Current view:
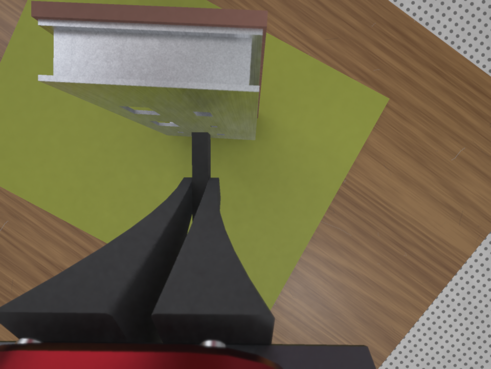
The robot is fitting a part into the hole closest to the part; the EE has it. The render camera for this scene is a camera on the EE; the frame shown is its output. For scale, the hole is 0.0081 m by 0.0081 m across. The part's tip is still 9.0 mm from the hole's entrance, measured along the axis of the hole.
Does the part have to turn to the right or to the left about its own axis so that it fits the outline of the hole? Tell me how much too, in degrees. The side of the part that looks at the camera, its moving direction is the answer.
Unclear from this view: probably between 22° left and 7° right. I'd look again from closer, or from another side.
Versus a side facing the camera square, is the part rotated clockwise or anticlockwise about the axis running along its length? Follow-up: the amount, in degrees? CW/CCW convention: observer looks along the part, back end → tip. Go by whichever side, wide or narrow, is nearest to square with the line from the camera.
Unclear from this view: somewhere between 5° anticlockwise and 35° anticlockwise. A closer look or another angle would help.
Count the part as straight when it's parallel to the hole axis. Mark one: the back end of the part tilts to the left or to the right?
right
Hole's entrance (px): [203, 114]
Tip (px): [201, 133]
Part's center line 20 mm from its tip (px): [201, 174]
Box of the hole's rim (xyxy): [192, 111, 213, 116]
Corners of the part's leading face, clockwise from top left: [191, 132], [207, 132], [210, 134], [195, 134]
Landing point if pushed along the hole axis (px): [202, 115]
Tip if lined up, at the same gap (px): [202, 133]
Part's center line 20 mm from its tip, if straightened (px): [199, 174]
